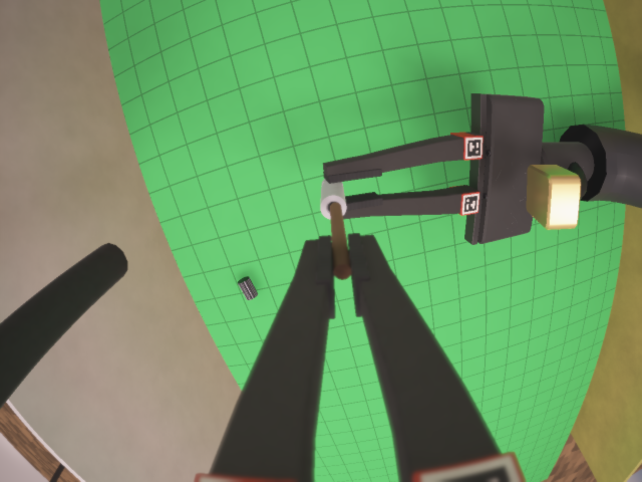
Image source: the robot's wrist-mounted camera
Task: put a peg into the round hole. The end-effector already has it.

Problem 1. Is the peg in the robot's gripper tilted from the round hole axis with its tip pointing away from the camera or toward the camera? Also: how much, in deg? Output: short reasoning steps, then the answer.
If it were straight, the peg would be seen about 21° from end-on
It's seen about 19° from end-on
Its tail end leans 21 - 19 = 2° toward the camera, so its tip points away from the camera
Final answer: Away, 2 deg
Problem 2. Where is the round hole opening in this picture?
(333, 207)
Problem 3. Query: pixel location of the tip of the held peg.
(335, 207)
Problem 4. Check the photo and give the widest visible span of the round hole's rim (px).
12 px
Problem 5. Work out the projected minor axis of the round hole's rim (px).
11 px
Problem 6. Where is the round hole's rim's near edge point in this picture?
(333, 202)
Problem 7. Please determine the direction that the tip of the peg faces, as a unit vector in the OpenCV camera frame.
[0.00, -0.42, 0.91]
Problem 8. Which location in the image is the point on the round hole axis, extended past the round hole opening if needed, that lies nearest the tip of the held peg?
(333, 208)
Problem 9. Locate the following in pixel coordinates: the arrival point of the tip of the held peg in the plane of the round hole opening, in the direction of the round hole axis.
(335, 206)
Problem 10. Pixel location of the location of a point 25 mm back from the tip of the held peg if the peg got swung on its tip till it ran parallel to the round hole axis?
(336, 225)
